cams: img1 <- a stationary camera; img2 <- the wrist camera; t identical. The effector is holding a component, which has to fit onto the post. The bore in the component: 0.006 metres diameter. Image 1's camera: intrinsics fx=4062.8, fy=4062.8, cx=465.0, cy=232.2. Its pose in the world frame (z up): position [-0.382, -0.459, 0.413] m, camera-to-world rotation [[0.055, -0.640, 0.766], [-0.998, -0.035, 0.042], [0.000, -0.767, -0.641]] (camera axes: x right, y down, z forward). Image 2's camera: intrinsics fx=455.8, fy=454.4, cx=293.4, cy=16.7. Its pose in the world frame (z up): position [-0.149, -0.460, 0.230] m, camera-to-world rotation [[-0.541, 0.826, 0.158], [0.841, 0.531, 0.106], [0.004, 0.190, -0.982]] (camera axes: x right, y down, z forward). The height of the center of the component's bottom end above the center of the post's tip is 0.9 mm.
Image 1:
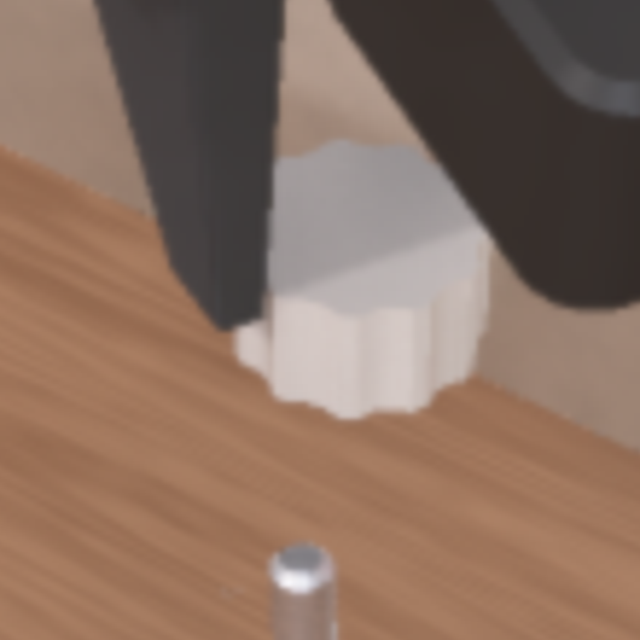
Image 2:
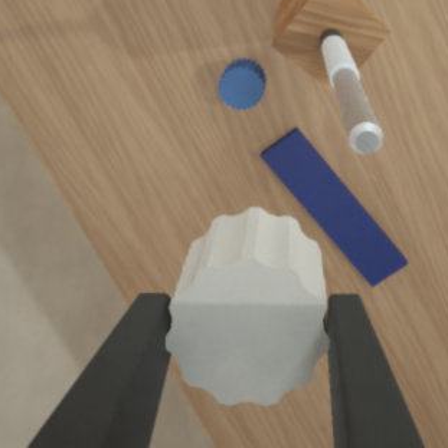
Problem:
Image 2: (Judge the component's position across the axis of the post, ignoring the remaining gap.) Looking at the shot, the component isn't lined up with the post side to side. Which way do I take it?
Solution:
Right

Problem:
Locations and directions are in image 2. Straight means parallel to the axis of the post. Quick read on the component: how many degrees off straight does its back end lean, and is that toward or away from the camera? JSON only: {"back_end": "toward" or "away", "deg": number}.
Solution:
{"back_end": "toward", "deg": 4}

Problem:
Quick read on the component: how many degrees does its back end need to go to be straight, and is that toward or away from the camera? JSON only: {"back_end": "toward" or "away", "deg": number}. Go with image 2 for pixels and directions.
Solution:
{"back_end": "away", "deg": 4}

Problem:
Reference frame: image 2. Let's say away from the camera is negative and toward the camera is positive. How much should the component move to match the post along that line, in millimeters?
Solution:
+23 mm

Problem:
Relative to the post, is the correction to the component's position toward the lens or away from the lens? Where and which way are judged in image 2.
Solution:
Toward the lens
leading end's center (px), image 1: (358, 327)
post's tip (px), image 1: (301, 559)
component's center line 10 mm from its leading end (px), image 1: (360, 250)
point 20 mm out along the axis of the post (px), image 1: (295, 390)
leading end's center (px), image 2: (255, 272)
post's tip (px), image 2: (366, 141)
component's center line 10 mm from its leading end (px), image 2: (249, 317)
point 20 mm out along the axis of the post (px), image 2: (393, 216)
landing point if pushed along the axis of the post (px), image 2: (255, 268)
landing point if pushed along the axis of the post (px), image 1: (359, 335)

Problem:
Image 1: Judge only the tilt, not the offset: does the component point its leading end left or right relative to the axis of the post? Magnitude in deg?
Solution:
2° left
